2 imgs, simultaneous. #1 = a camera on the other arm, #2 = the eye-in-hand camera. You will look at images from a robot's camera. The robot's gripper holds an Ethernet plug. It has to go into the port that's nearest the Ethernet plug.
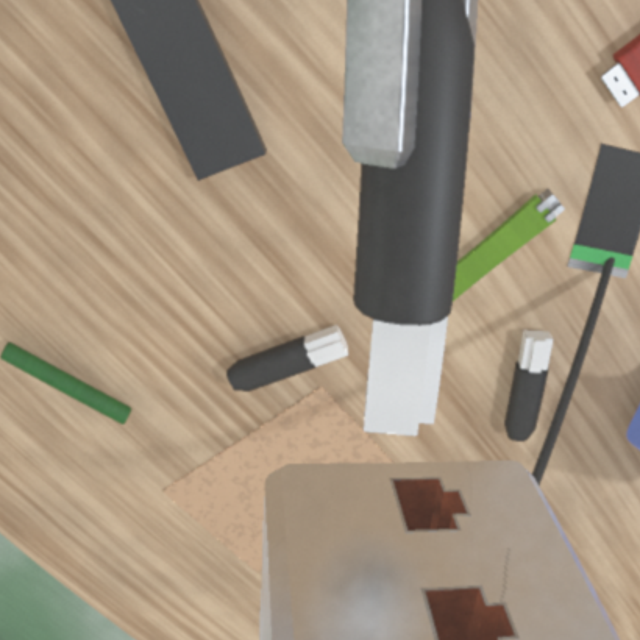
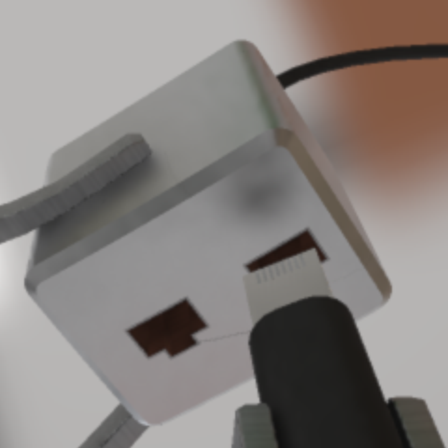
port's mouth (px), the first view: (424, 503)
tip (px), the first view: (390, 411)
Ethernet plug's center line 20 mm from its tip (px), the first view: (405, 264)
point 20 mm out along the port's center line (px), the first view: (443, 375)
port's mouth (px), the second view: (286, 262)
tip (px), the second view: (285, 278)
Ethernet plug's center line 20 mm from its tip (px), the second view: (307, 354)
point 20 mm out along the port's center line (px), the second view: (306, 328)
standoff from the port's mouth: 14.3 mm
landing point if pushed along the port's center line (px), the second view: (271, 233)
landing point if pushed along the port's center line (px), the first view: (379, 501)
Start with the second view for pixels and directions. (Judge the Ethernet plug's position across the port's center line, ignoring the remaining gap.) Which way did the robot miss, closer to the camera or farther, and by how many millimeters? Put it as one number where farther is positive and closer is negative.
-6.2 mm
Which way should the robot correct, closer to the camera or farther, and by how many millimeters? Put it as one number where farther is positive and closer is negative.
+6.2 mm
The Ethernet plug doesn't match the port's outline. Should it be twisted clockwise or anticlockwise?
anticlockwise
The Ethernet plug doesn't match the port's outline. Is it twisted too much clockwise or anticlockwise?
clockwise
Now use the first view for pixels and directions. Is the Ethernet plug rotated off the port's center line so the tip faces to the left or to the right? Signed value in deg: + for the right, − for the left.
0.0
